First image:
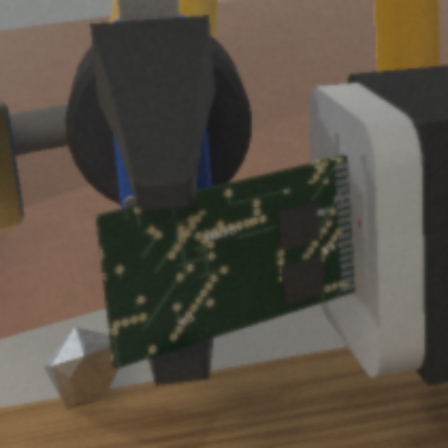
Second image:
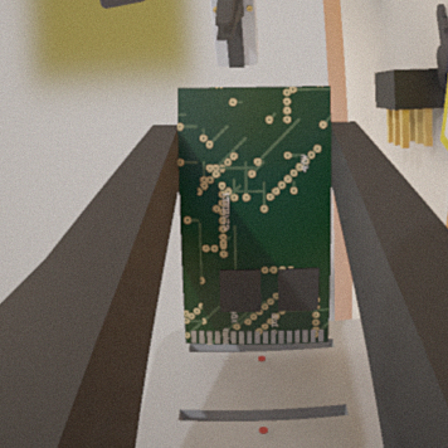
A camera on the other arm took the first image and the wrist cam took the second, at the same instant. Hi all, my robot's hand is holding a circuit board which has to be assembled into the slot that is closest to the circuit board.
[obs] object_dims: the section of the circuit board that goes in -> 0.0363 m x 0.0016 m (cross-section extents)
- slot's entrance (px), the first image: (366, 229)
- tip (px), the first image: (350, 224)
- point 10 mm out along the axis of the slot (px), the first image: (327, 234)
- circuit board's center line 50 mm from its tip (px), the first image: (168, 275)
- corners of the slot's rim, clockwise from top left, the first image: (361, 154), (366, 157), (370, 302), (365, 297)
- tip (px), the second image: (257, 343)
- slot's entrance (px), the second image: (261, 347)
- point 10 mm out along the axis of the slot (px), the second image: (260, 320)
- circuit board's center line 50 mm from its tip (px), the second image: (254, 151)
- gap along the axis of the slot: 3.5 mm
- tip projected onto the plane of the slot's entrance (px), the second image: (257, 352)
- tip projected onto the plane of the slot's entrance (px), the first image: (363, 222)
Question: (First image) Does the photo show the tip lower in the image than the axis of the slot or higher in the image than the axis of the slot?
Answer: higher
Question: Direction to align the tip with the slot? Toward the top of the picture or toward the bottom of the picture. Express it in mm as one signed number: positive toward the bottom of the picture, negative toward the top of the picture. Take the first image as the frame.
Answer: 1.7
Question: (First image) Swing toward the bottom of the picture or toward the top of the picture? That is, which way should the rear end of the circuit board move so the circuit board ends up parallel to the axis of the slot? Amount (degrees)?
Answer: up, 7°
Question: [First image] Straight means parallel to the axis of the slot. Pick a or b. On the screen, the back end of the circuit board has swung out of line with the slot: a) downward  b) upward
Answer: a
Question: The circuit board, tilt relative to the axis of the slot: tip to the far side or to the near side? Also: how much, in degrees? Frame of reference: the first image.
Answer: far side, 16°
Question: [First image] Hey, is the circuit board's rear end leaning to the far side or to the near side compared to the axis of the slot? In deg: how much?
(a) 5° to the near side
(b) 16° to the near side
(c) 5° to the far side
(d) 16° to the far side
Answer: b
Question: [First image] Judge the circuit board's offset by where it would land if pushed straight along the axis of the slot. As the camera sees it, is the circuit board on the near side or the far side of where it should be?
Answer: the far side
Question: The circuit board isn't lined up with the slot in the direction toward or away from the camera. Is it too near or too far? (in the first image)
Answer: Too far
